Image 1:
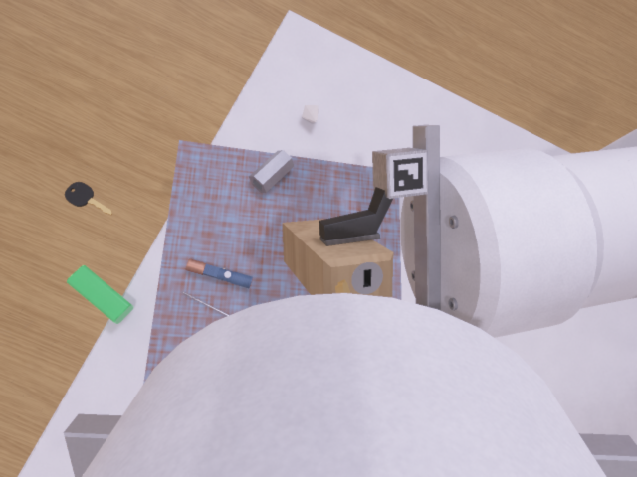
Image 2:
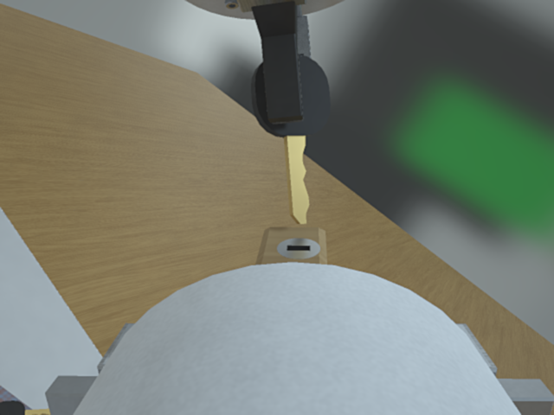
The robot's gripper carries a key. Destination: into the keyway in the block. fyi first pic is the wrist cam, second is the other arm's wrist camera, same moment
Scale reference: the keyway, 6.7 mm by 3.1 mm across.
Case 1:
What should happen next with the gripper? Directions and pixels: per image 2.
Tilt the key's rear end 4 degrees right and 21 degrees to the near side, pivoting on its tip. Turn it 28 degrees clockwise, as seen from its rear end. Move the key 0.9 mm left and 10.5 mm to the near side. Then slide it straight in.
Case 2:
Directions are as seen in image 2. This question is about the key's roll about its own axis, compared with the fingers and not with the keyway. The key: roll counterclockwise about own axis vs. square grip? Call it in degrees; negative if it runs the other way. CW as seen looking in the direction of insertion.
28
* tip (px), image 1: (342, 283)
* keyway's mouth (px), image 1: (367, 278)
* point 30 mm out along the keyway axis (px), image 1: (407, 310)
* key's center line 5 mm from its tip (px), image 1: (342, 289)
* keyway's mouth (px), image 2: (298, 248)
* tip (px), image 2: (301, 223)
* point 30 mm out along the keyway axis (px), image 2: (297, 144)
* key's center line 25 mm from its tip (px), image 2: (295, 142)
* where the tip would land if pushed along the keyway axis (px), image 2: (301, 231)
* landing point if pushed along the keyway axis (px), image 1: (340, 280)
